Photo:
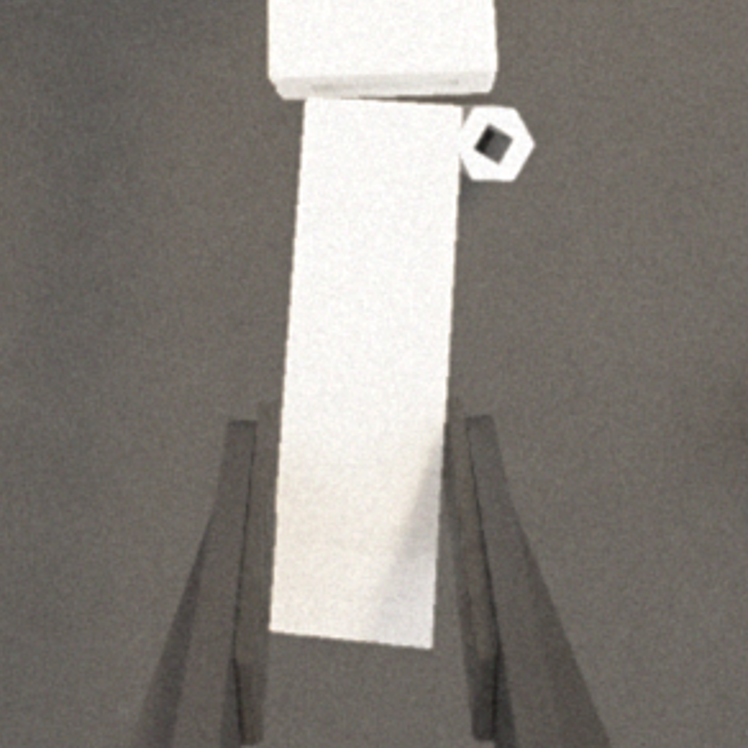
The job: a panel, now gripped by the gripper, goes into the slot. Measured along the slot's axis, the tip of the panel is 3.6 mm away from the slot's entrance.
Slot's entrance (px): [383, 85]
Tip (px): [384, 102]
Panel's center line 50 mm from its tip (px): [354, 565]
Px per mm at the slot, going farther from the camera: 1.9
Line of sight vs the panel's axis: 87°
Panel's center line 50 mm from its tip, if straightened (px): [399, 591]
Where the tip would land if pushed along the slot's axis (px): [383, 71]

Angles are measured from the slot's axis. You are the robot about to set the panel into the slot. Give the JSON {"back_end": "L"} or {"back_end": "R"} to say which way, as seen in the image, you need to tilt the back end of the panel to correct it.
{"back_end": "R"}

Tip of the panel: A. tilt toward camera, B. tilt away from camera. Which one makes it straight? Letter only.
B

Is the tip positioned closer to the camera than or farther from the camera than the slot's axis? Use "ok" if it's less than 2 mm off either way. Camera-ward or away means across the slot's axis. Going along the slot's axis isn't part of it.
Closer

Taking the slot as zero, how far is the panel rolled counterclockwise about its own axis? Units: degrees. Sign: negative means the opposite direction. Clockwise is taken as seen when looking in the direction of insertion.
0

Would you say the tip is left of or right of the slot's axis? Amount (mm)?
Right, 0.1 mm
